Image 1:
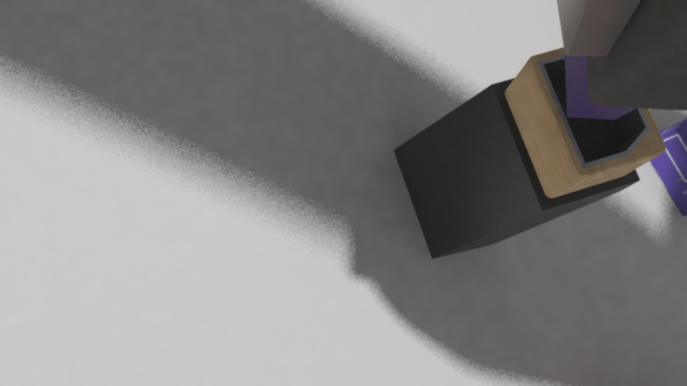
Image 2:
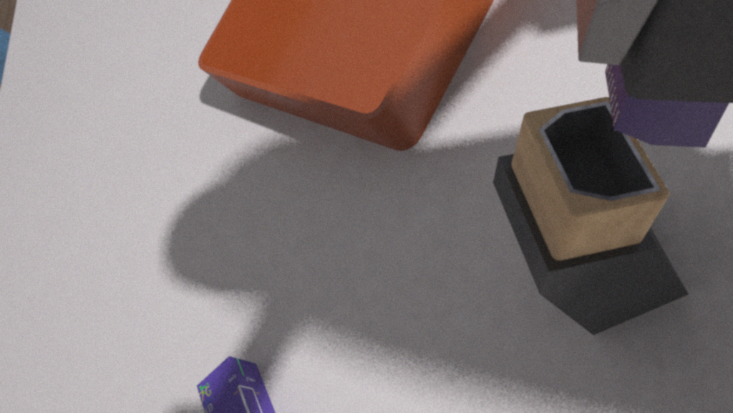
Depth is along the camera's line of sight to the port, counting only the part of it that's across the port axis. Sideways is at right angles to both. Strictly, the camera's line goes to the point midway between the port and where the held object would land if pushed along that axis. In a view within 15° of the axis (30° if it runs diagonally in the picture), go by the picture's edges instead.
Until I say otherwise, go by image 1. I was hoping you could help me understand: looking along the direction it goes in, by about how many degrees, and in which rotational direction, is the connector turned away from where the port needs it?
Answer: 19.1° clockwise
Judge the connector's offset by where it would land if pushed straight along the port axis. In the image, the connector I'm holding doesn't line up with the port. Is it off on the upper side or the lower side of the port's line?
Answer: upper
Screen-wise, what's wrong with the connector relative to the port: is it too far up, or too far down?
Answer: It's too far up on the screen.
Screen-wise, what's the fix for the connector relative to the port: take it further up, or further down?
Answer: Take it further down on the screen.
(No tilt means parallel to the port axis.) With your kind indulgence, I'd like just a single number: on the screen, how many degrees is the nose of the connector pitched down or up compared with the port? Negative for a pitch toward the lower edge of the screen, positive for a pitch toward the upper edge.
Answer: +3.4°
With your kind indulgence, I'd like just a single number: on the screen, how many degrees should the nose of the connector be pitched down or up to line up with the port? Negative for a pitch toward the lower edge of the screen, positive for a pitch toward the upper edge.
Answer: -3.4°
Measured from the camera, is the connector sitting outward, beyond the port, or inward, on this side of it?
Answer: Inward
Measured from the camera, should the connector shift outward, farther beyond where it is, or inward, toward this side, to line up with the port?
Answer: Outward
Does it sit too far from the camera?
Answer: No.
